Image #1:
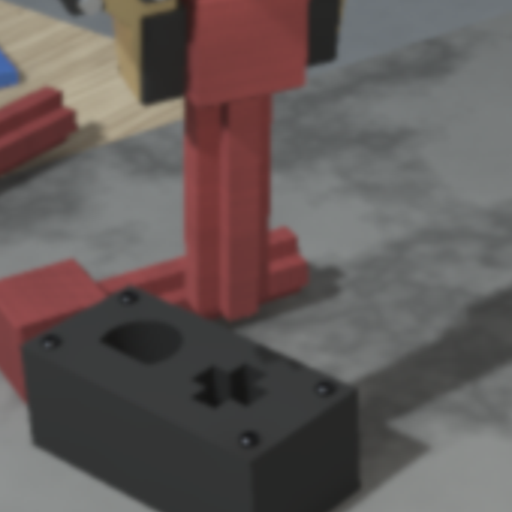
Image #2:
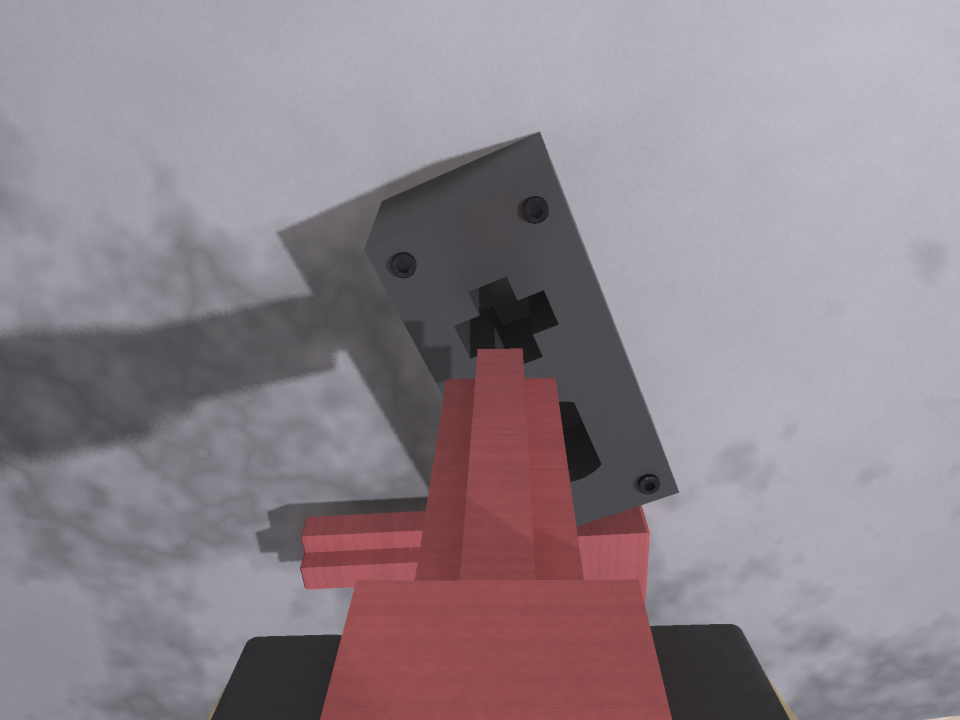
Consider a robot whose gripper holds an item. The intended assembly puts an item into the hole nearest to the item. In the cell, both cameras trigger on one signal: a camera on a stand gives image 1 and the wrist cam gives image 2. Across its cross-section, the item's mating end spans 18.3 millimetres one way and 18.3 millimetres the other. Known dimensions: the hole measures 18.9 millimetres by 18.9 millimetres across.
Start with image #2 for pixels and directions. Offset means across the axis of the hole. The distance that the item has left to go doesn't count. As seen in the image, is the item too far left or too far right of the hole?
Too far left
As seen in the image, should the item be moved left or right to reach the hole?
Right
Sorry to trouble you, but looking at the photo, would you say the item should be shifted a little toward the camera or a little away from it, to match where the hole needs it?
toward
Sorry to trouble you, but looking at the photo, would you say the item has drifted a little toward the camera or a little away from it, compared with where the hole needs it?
away
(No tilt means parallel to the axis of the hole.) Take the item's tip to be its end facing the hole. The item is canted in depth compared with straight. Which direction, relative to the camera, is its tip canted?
Away from the camera
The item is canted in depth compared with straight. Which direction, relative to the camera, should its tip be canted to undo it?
Toward the camera
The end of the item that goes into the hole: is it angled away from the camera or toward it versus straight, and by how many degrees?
Away from the camera, 4°
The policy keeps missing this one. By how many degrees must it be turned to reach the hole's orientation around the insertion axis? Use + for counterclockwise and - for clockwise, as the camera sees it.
22°
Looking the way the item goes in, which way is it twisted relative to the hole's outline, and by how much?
Clockwise, 22°
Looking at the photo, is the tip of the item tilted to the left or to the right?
To the right.
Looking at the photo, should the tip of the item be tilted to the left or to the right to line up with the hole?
To the left.
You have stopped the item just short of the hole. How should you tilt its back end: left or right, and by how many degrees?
Right, 2°
